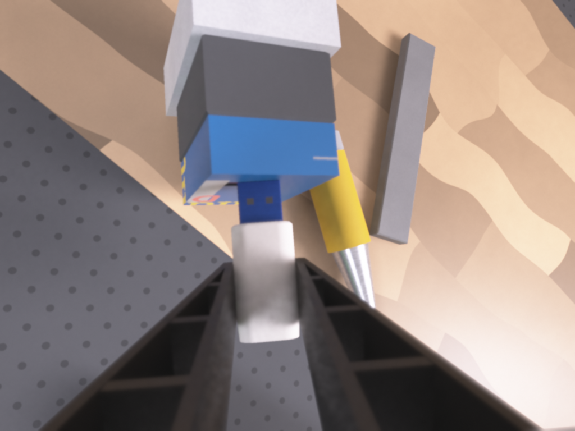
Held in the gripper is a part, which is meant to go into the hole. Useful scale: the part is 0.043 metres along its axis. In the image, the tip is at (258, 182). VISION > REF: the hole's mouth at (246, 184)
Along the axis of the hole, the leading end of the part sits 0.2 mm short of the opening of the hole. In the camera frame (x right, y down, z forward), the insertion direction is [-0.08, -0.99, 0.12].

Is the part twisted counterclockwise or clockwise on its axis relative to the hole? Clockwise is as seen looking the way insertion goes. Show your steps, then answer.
Across its tip, its midline runs from (237, 183) to (279, 180)
Matched to the hole, that would run from (238, 182) to (278, 182)
So it's rolled about 19° counterclockwise
Final answer: Counterclockwise

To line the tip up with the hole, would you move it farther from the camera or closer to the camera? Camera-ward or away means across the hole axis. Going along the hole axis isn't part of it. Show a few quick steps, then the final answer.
Tip at (258, 182), hole at (246, 184)
Gap along the axis ≈ 0.2 mm
Pushed straight in, it lands at (258, 181)
Its miss has a component of 1.8 px closer to the camera
Scale that way ≈ 0.71 px/mm
Offset = 1.8 / 0.71 = 2.5 mm
Final answer: Farther

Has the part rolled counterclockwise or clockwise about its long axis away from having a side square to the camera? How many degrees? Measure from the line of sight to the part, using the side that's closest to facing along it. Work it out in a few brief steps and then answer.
Across its tip, its midline runs from (237, 183) to (279, 180)
Square to the camera, that would run from (237, 183) to (279, 180)
So it's rolled about 0°
Final answer: 0°
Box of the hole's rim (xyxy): [223, 182, 270, 186]
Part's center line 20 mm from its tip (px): (263, 252)
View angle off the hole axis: 78°
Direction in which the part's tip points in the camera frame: [-0.08, -0.99, 0.12]
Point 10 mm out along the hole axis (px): (249, 218)
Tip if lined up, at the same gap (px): (246, 184)
